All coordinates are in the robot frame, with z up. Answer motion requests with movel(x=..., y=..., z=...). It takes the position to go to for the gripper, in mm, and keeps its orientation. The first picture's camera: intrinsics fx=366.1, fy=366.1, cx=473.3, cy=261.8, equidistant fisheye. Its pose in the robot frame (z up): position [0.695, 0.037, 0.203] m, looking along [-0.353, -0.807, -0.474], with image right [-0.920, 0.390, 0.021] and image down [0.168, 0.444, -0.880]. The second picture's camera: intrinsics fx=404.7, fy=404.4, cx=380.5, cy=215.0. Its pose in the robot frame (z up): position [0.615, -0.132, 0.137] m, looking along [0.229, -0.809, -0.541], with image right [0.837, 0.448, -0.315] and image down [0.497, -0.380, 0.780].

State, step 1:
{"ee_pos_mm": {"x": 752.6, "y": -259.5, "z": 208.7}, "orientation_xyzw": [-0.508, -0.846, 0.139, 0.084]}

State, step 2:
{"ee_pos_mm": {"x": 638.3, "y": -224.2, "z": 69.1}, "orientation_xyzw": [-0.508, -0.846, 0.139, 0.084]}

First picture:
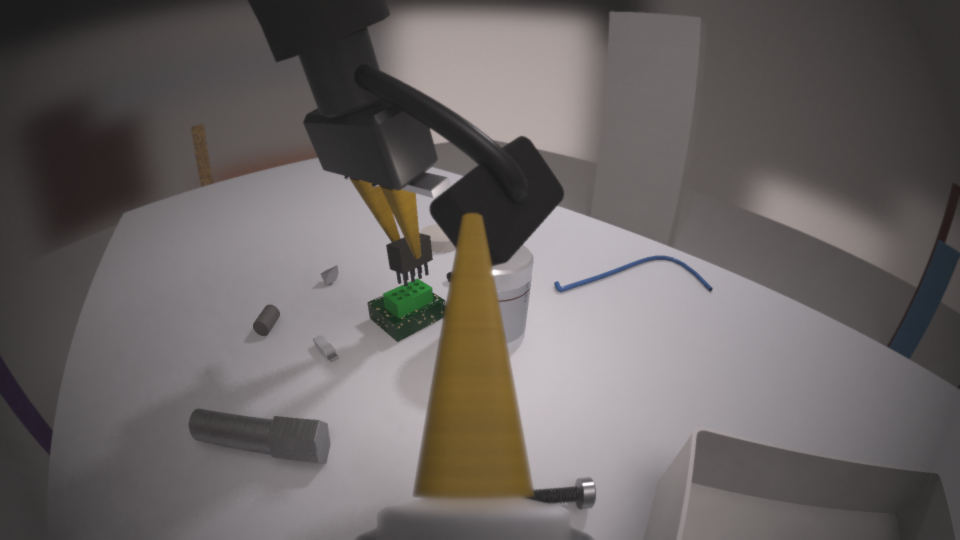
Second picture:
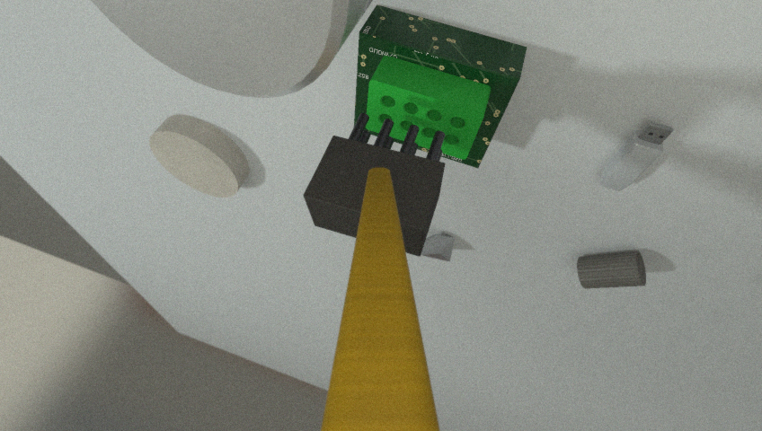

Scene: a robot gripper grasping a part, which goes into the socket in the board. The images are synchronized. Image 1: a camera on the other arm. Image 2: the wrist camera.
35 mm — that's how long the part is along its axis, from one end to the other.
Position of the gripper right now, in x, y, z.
{"x": 638.3, "y": -224.2, "z": 69.1}

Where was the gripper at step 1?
{"x": 752.6, "y": -259.5, "z": 208.7}

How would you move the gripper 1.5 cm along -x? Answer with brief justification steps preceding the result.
Now at {"x": 638.3, "y": -224.2, "z": 69.1}
Move by {"x": -15.0, "y": 0.0, "z": 0.0}
x: 638.3 - 15.0 = 623.3
y: -224.2 + 0.0 = -224.2
z: 69.1 + 0.0 = 69.1
Answer: movel(x=623.3, y=-224.2, z=69.1)
